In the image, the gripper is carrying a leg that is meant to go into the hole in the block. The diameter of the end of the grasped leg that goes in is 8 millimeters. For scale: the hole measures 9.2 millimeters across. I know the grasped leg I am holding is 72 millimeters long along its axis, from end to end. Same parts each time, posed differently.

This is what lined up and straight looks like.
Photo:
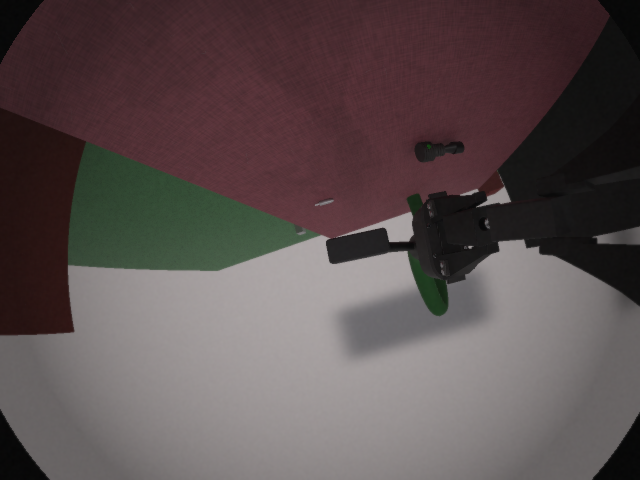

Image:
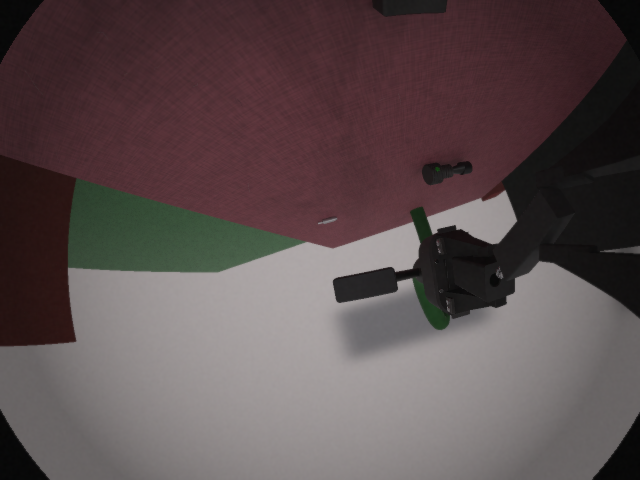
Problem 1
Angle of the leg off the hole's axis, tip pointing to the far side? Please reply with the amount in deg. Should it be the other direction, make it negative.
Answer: +16
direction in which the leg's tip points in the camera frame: [0.24, 0.54, 0.80]

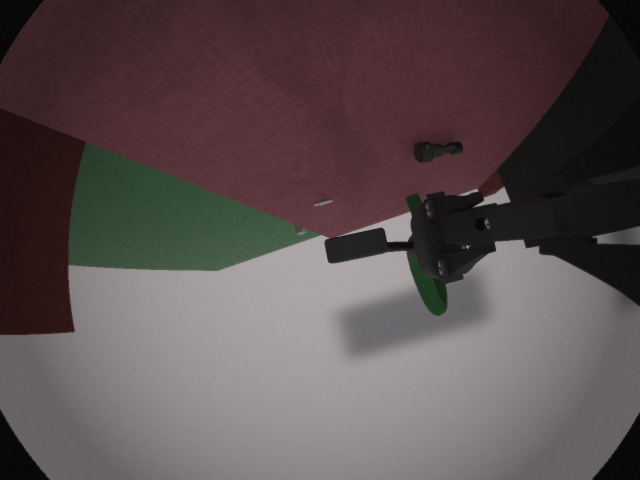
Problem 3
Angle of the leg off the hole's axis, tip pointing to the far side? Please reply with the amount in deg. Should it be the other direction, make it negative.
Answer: 0
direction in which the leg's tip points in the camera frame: [0.19, 0.00, 0.98]

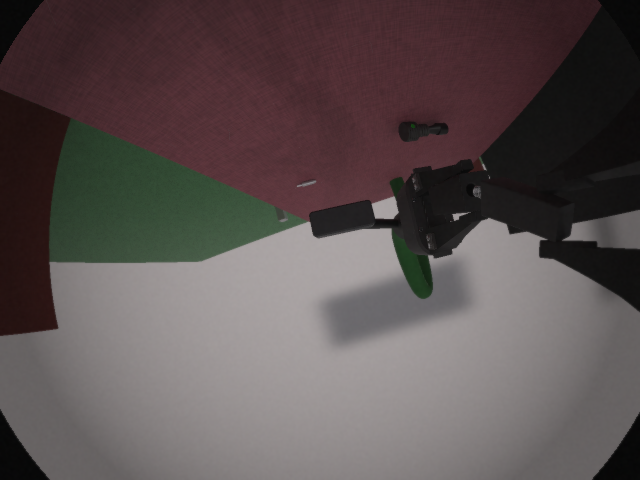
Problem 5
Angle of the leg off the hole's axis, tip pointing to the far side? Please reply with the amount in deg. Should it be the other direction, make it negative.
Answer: -2
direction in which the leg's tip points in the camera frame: [-0.01, -0.34, 0.94]

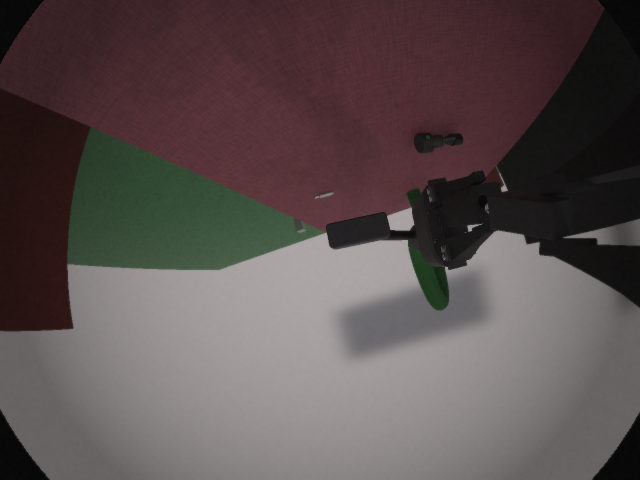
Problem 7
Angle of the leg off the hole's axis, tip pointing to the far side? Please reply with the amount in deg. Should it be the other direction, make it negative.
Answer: +2
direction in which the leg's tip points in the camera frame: [0.19, -0.17, 0.97]

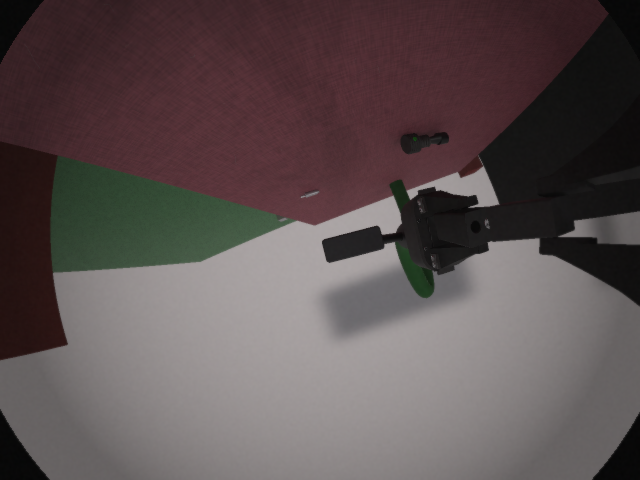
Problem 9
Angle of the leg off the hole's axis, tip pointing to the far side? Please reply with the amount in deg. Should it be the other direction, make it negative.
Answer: +6
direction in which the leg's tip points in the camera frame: [0.19, 0.00, 0.98]

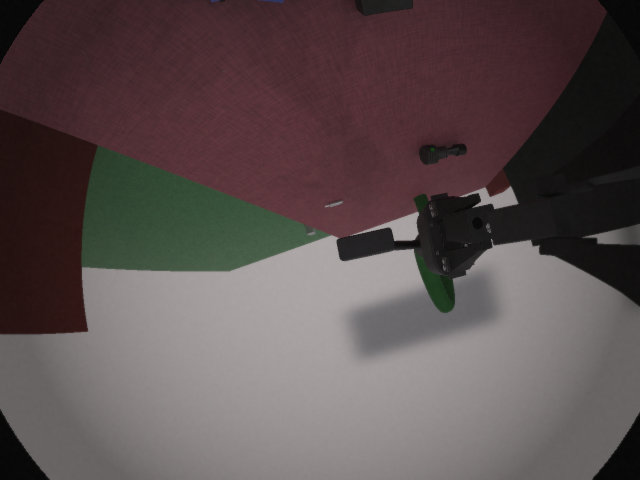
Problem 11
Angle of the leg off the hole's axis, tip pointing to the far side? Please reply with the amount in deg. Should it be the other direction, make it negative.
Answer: -1
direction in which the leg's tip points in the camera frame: [0.21, 0.04, 0.98]

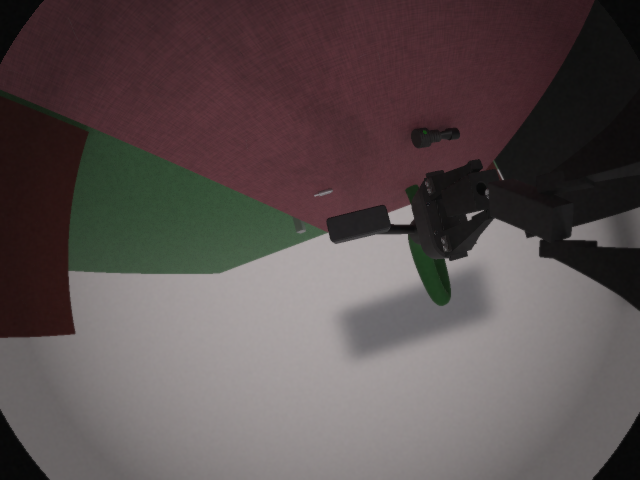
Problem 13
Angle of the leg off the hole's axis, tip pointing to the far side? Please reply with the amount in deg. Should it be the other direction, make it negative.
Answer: +7
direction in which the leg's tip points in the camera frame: [0.18, -0.33, 0.93]
